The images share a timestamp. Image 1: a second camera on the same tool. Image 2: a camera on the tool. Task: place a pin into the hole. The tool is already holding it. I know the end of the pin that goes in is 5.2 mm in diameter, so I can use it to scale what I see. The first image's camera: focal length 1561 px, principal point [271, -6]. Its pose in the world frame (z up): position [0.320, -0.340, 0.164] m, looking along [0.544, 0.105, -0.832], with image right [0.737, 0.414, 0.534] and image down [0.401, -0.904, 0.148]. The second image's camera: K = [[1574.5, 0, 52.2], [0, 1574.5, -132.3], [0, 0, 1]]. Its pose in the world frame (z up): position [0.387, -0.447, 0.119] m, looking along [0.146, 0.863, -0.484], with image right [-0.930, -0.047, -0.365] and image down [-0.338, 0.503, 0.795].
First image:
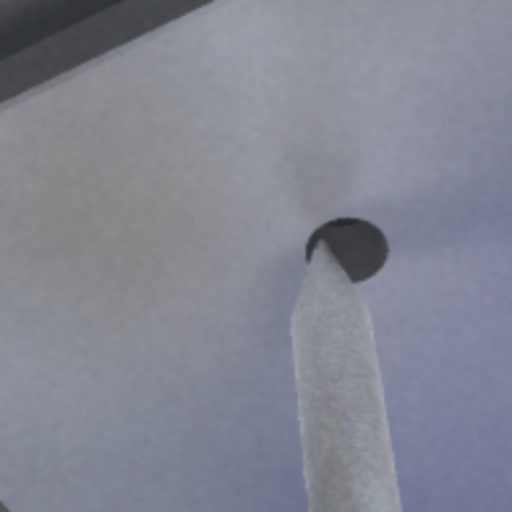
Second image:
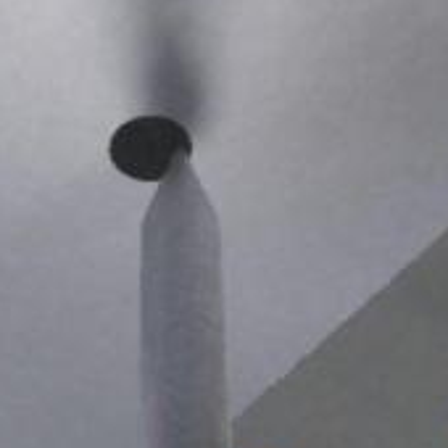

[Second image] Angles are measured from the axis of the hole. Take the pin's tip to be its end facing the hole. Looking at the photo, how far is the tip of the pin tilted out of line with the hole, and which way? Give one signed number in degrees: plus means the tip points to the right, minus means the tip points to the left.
2.1°

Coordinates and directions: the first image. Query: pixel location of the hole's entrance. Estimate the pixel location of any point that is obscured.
[346, 251]

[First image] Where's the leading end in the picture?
[321, 244]

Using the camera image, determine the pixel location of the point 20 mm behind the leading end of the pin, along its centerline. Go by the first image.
[348, 464]

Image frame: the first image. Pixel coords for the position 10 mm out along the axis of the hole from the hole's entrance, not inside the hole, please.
[356, 349]

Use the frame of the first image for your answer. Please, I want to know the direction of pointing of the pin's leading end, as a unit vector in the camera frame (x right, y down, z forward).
[-0.05, -0.50, 0.86]

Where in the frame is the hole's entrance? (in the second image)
[150, 149]

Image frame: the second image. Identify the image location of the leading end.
[179, 153]

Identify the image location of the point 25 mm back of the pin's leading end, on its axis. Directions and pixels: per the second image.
[184, 435]

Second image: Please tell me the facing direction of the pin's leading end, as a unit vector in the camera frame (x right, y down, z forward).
[0.06, -0.47, 0.88]

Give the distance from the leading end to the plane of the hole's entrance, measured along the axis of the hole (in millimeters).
0 mm

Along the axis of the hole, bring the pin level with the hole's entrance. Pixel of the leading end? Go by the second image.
[179, 149]

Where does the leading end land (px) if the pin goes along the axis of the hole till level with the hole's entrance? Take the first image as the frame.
[320, 241]
